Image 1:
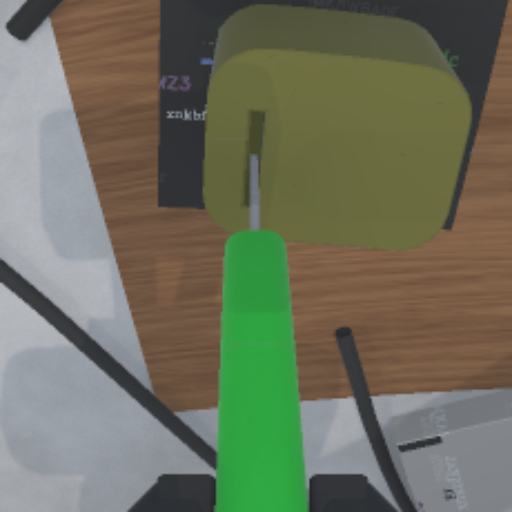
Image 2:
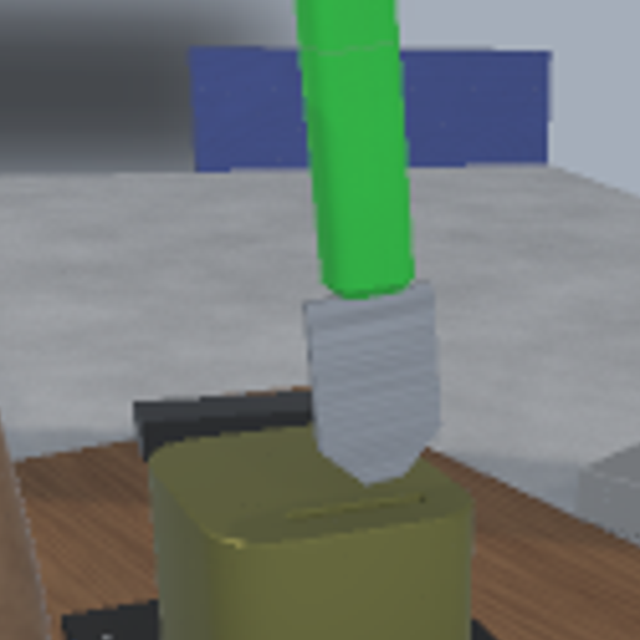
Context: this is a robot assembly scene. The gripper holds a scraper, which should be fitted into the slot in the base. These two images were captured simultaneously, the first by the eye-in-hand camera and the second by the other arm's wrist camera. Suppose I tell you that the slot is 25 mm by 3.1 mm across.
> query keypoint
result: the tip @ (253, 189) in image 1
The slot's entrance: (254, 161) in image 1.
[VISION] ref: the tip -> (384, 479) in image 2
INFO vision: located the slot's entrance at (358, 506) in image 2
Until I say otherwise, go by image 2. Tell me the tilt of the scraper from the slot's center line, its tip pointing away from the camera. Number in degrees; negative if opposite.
1
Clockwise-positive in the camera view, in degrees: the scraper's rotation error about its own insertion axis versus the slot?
-4°
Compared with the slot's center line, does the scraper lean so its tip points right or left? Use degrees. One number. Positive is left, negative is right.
-4
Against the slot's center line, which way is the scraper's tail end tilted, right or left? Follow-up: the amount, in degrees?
left, 4°
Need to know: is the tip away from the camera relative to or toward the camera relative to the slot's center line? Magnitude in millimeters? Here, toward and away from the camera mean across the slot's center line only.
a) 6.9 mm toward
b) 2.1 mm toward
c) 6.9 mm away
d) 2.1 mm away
d
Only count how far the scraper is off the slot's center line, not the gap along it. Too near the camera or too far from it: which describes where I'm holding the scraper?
Too far from it.
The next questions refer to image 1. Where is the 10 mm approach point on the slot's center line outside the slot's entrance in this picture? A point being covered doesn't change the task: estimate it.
(253, 181)
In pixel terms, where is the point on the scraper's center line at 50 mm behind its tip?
(256, 304)
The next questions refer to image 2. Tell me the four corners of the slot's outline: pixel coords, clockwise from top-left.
(287, 513), (420, 494), (427, 499), (293, 519)
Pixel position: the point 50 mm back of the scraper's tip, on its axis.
(361, 192)
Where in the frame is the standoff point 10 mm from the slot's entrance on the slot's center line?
(357, 453)
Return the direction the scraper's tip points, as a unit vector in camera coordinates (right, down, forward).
[0.03, 0.90, 0.44]
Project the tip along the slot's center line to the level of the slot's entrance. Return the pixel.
(384, 502)
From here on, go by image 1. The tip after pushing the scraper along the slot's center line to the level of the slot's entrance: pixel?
(253, 180)
